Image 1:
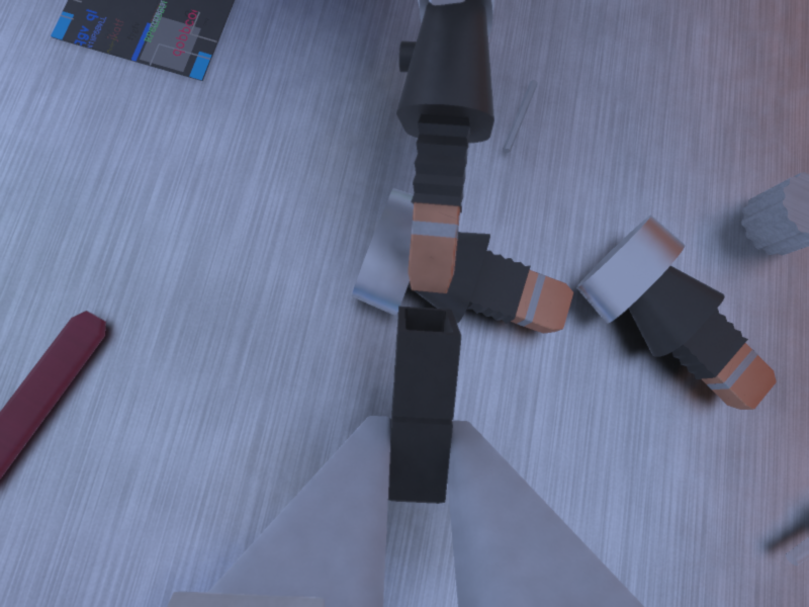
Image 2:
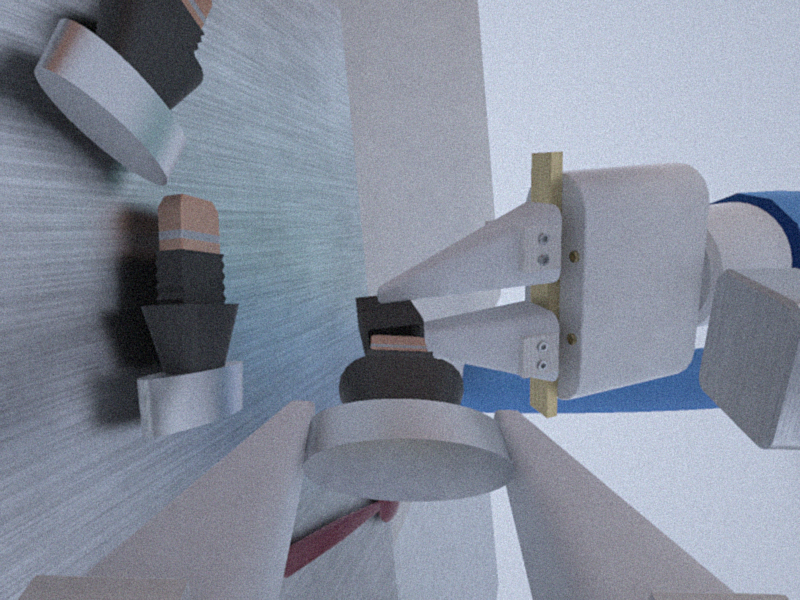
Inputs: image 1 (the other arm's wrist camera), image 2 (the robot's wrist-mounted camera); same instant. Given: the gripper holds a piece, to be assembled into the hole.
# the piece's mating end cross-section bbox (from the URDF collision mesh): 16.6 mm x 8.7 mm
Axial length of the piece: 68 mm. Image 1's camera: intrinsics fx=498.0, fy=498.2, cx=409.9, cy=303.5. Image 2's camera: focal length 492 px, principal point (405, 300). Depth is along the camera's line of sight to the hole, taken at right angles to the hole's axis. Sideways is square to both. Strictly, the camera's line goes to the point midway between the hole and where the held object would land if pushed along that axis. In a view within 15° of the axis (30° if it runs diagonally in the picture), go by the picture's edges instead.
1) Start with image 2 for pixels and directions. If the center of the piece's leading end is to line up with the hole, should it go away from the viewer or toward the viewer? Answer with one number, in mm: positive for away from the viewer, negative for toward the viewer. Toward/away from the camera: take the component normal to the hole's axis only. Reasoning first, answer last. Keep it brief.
Image 2: tip at (396, 346), hole at (394, 340)
Image 1: tip at (431, 288), hole at (427, 319)
Let g be the gap along the axis, d the offset away from image 2's camera, and s the offset to the right in image 2
s ≈ -0.2 mm
In image 2 it looks 2.1 mm out along the axis: 0.37 g + 0.93 d = 2.1
In image 1 it looks 6.4 mm out along the axis: 0.97 g - 0.1 d - 0.24 s = 6.4
Solving: g = 6.5 mm, d = -0.3 mm
Final answer: 0.3

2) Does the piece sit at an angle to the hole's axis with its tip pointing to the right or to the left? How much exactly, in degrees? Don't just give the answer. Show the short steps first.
Tip at (396, 346)
50 mm back along its center line: (405, 423)
If it were straight, that would be at (430, 424)
The difference has a component of 22.0 px to the left
At about 4.53 px/mm, that's 22.0 / 4.53 = 4.9 mm
Its rear end leans asin(4.9 / 50) = 6° that way, so its tip points to the right
Final answer: 6° right

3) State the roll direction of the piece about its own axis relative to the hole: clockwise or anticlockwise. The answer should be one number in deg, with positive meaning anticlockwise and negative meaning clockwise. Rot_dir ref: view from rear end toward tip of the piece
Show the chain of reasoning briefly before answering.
Across its tip, its midline runs from (376, 345) to (417, 347)
Matched to the hole, that would run from (376, 347) to (417, 344)
So it's rolled about 8° clockwise
Final answer: -8

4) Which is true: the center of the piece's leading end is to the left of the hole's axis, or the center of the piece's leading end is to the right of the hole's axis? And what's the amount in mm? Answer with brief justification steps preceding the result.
Tip at (396, 346), hole at (394, 340)
Gap along the axis ≈ 6.6 mm
Pushed straight in, it lands at (393, 339)
Its miss has a component of 0.5 px to the left
Scale that way ≈ 3.02 px/mm
Offset = 0.5 / 3.02 = 0.2 mm
Final answer: 0.2 mm left

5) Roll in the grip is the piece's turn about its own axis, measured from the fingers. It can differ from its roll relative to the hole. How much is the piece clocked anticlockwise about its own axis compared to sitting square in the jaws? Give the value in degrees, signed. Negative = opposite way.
0

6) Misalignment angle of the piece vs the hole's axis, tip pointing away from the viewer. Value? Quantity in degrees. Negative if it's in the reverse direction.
3
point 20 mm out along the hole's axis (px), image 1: (435, 223)
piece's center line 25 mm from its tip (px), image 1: (442, 165)
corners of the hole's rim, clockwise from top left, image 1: (404, 308), (445, 310), (453, 332), (405, 329)
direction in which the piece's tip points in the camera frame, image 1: [-0.09, 0.99, 0.13]
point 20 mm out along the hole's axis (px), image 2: (404, 363)
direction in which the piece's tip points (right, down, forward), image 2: [-0.06, -0.25, 0.97]
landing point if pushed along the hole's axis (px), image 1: (428, 319)
